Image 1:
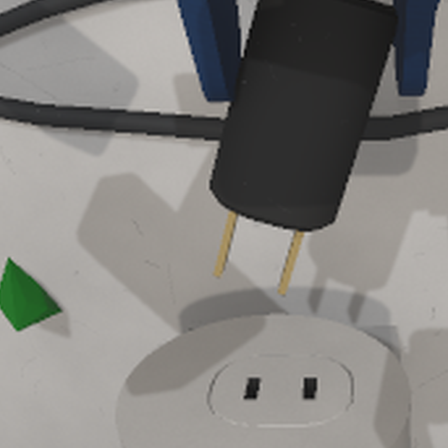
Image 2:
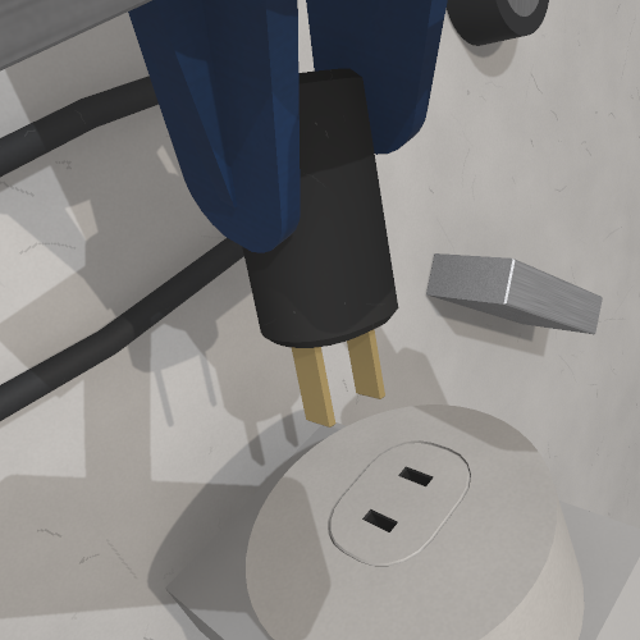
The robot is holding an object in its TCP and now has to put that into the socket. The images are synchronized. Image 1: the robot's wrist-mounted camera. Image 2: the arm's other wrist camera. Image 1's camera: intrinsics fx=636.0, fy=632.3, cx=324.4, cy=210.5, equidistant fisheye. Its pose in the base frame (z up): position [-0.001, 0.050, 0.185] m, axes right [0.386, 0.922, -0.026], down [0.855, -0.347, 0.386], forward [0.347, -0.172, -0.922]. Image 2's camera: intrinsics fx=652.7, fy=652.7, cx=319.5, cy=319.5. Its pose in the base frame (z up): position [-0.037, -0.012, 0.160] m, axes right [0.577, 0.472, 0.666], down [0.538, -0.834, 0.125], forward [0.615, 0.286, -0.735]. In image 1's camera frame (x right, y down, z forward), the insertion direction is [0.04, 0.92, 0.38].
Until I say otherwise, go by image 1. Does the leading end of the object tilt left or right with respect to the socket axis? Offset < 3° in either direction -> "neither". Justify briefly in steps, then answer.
Leading end at [250, 279]
50 mm back along its center line: [323, 26]
If it were straight, that would be at [228, 17]
The difference has a component of 95.1 px right
At about 5.9 px/mm, that's 95.1 / 5.9 = 16.1 mm
Its tail end leans asin(16.1 / 50) = 19° that way, so its leading end points left
=> left
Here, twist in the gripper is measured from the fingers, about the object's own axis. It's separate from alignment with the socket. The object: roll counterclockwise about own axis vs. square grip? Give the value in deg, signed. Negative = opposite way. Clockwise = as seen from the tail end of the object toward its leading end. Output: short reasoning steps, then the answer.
Across its leading end, its midline runs from [215, 269] to [286, 289]
Square in the fingers, that would run from [215, 269] to [286, 289]
So it's rolled about 0°
=> 0
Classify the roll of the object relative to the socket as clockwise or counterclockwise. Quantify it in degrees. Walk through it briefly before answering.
Across its leading end, its midline runs from [215, 269] to [286, 289]
Matched to the socket, that would run from [215, 269] to [286, 289]
So it's rolled about 0°
=> 0°
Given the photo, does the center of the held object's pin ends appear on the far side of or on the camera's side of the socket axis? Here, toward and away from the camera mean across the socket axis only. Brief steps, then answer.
Image 1: leading end at [250, 279], socket at [281, 388]
Image 2: leading end at [346, 409], socket at [398, 498]
Let g be the gap along the axis, d the offset away from image 1's camera, and s the offset to the right in image 1
s ≈ -3.9 mm
In image 1 it looks 21.6 mm out along the axis: 0.78 g + 0.62 d + 0.01 s = 21.6
In image 2 it looks -1.5 mm across the axis (right is positive): -0.67 d + 0.74 s = -1.5
Solving: g = 29.4 mm, d = -2.1 mm
=> camera's side
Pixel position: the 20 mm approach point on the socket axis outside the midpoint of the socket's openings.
[273, 312]
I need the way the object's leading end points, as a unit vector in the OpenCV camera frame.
[-0.28, 0.90, 0.34]
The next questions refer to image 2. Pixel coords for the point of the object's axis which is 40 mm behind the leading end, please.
[305, 188]
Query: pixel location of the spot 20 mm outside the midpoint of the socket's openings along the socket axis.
[365, 429]
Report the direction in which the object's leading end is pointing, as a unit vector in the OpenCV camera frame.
[0.18, 0.95, 0.26]
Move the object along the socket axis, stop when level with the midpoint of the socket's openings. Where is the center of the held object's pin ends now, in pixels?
[398, 514]
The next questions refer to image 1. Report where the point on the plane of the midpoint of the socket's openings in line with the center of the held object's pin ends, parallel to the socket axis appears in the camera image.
[264, 396]
